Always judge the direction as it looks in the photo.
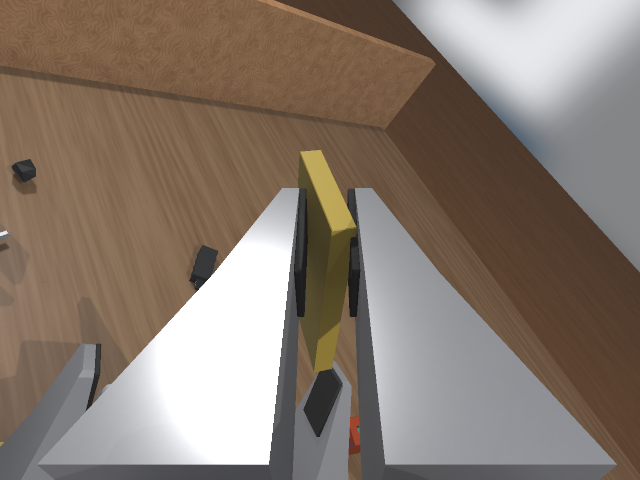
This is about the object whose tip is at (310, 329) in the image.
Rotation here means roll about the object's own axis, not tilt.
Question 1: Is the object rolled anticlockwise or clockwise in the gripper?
Anticlockwise
